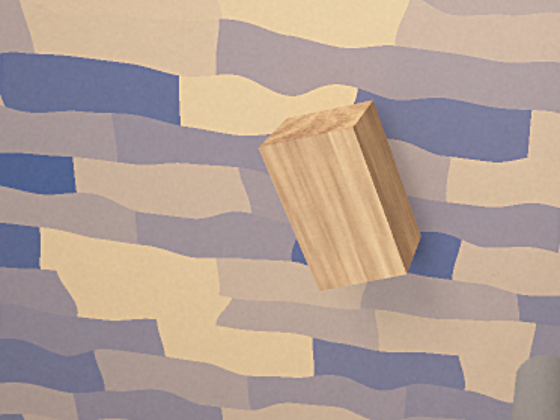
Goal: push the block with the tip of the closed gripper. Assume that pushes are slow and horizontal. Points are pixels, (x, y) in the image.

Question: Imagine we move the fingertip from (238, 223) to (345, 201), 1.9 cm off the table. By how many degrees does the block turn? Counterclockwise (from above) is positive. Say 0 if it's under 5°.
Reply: 0
